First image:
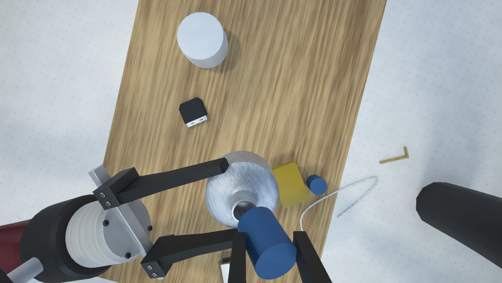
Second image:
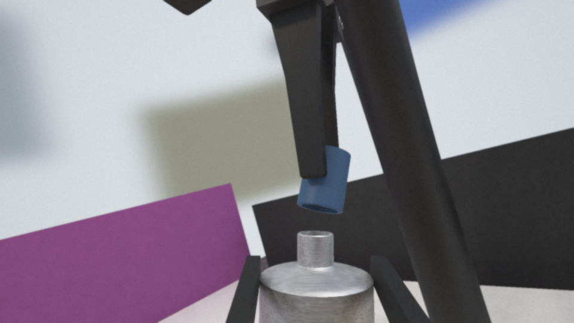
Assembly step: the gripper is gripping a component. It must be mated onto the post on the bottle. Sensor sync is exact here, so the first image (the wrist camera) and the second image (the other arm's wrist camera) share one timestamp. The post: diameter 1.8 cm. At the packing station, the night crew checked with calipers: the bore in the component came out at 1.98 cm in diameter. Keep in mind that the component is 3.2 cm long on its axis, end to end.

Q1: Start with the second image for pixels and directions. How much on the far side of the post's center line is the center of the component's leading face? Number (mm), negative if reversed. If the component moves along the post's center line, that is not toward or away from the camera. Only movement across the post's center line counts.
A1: 6.2

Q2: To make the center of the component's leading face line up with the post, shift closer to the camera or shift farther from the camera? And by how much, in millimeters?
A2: Closer, 6.2 mm

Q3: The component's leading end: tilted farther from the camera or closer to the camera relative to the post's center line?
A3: Closer

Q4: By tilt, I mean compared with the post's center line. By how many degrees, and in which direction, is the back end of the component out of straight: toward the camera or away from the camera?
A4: 12°, away from the camera

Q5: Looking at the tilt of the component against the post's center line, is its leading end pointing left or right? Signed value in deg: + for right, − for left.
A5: -10
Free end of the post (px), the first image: (244, 212)
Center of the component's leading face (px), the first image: (255, 222)
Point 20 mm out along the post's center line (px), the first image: (246, 230)
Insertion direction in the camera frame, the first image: [-0.09, -0.28, 0.96]
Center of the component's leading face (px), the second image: (319, 208)
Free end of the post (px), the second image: (315, 233)
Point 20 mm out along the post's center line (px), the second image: (315, 193)
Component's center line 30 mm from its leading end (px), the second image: (328, 155)
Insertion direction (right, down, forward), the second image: [0.00, 1.00, -0.09]
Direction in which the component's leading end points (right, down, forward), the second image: [-0.20, 0.94, -0.28]
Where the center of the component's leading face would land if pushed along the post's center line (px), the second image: (319, 231)
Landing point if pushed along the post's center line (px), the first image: (254, 212)

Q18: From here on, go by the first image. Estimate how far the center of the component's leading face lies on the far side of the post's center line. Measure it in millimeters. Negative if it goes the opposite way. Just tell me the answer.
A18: 1.2

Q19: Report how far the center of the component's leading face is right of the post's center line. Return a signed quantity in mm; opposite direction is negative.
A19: 6.5

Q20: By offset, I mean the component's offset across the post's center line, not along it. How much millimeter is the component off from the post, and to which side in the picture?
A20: 6.5 mm to the right
